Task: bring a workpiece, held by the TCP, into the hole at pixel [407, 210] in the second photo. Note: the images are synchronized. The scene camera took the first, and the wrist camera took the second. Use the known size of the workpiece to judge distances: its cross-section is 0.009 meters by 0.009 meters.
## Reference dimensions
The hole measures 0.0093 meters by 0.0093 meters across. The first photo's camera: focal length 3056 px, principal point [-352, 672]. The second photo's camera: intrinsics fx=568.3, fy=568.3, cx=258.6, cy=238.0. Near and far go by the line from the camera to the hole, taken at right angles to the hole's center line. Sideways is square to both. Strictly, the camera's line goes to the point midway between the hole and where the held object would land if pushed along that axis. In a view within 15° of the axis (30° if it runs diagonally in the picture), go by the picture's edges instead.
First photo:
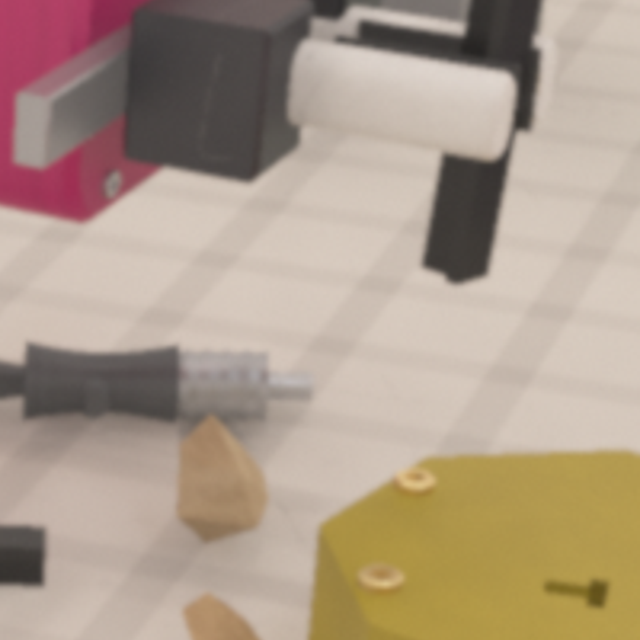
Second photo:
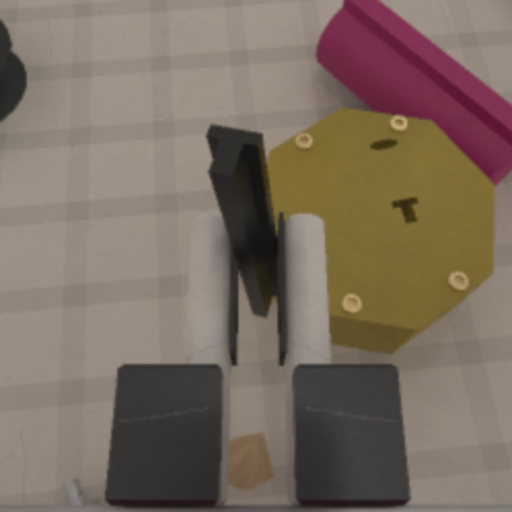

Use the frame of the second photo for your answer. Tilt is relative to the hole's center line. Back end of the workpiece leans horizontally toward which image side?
Left

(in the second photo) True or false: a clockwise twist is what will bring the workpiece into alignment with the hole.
False

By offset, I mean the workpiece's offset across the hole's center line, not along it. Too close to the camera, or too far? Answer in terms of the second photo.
Too close.

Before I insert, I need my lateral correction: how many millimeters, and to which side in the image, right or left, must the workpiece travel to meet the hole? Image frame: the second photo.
31 mm, right
